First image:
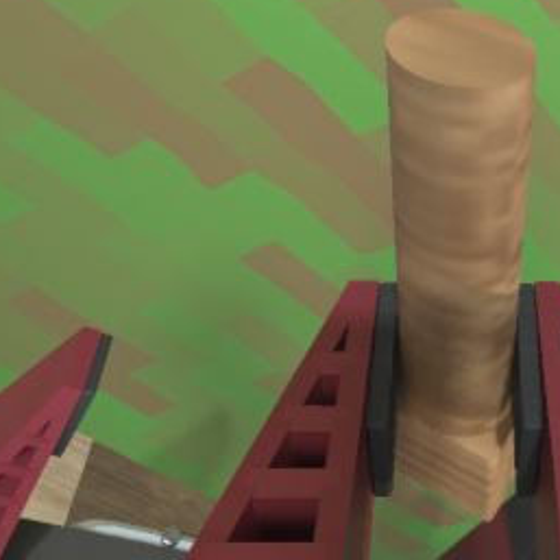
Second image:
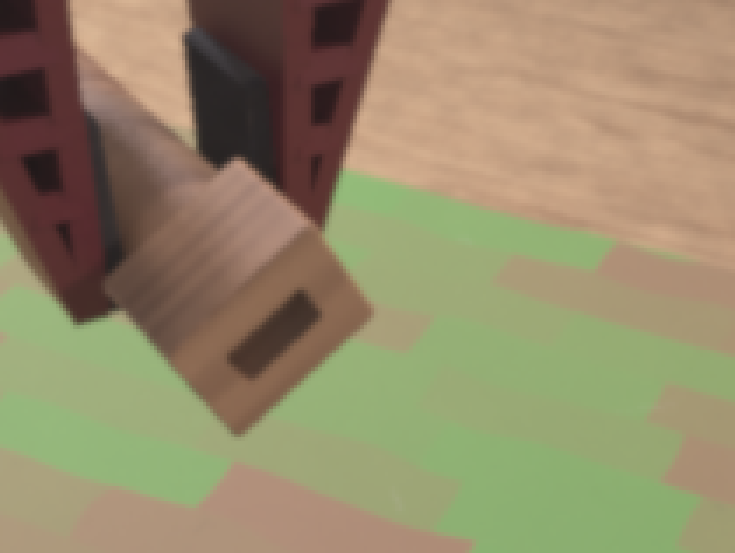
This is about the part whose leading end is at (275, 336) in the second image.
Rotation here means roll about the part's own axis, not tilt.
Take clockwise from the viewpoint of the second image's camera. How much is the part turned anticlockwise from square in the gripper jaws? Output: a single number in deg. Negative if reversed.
+29.1
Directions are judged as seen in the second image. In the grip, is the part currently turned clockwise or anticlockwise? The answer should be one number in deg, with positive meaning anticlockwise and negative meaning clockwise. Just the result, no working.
+29.1
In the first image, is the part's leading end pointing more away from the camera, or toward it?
Away
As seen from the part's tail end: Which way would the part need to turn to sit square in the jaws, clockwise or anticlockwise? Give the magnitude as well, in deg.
29.1° anticlockwise
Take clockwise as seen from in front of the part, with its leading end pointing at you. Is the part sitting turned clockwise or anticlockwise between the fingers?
Anticlockwise
